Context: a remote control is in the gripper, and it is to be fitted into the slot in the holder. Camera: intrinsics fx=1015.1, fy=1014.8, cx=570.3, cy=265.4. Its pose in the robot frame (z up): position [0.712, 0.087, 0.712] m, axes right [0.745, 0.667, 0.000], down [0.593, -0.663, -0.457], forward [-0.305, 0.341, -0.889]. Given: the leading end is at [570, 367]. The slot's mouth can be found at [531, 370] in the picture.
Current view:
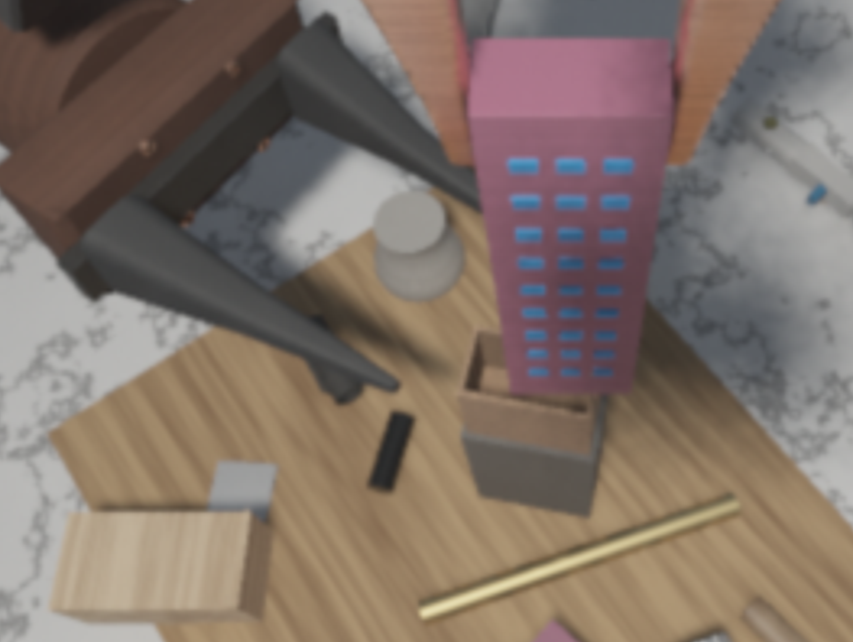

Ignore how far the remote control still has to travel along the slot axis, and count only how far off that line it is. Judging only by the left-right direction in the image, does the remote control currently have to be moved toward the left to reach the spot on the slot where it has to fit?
Yes

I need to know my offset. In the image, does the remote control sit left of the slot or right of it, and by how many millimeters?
Right of it, 11 mm

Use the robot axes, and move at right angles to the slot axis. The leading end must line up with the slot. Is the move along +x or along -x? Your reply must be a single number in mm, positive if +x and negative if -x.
-10

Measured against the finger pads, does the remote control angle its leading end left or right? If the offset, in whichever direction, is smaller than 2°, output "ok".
ok

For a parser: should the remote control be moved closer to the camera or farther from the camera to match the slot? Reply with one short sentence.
It should be moved farther from the camera.

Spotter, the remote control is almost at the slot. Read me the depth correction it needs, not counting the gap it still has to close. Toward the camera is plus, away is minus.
-4 mm

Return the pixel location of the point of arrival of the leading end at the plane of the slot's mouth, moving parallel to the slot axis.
[570, 381]

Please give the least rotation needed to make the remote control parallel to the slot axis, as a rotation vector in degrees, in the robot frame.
[0, 0, 0]

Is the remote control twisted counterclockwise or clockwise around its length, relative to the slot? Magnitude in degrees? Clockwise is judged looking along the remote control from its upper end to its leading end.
Counterclockwise, 11°

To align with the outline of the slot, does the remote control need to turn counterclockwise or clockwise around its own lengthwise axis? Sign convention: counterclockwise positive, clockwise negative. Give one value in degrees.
-11

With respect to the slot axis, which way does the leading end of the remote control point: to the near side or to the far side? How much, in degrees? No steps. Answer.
0°

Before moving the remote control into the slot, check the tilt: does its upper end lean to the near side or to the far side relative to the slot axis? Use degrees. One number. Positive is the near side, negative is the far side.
0

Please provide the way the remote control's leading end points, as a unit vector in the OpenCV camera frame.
[0.00, 0.46, 0.89]

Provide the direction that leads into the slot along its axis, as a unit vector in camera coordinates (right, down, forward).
[0.00, 0.46, 0.89]

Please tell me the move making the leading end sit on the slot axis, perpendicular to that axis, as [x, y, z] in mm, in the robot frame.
[-10.4, -4.9, 0.0]

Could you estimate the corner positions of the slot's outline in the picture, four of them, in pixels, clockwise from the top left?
[477, 329], [599, 351], [587, 413], [462, 390]
